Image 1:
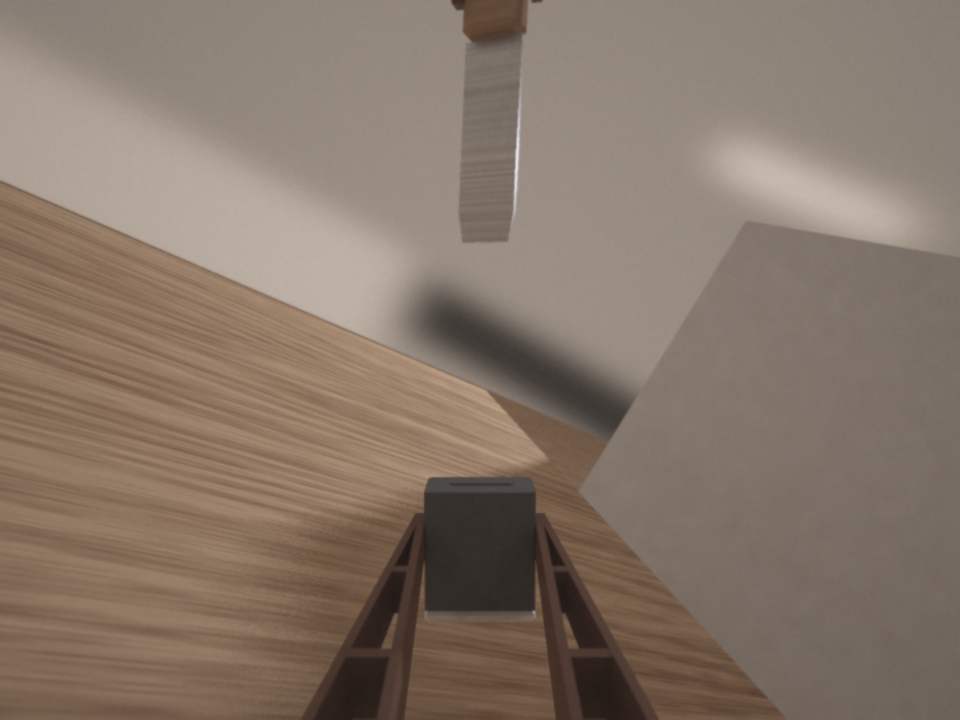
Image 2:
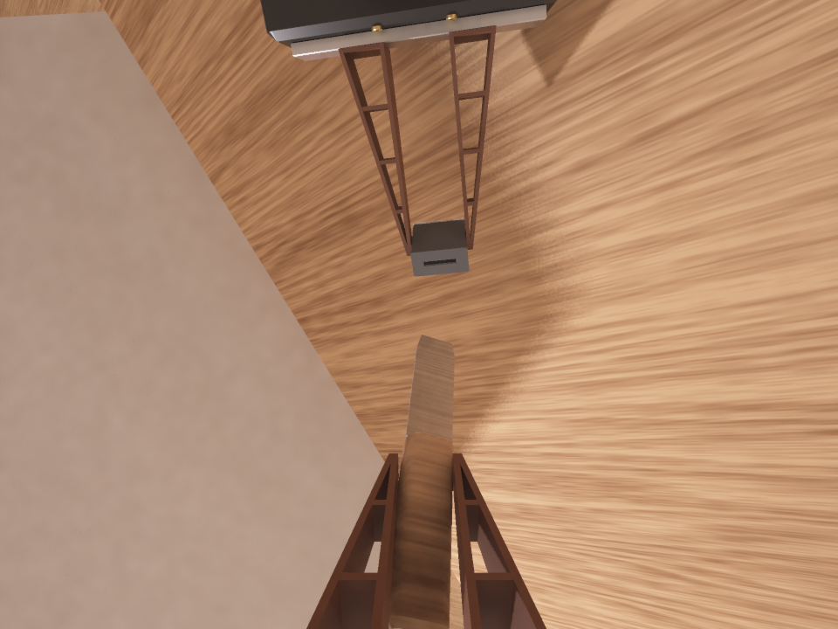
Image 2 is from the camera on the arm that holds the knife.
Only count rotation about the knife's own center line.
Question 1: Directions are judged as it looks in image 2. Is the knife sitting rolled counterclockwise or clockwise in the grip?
Clockwise
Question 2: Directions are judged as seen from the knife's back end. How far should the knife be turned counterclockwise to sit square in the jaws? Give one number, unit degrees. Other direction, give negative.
18
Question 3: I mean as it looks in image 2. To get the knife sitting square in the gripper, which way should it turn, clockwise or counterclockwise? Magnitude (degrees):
Counterclockwise, 18 deg
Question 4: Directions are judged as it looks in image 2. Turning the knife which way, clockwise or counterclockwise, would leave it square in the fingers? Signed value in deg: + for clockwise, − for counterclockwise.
-18
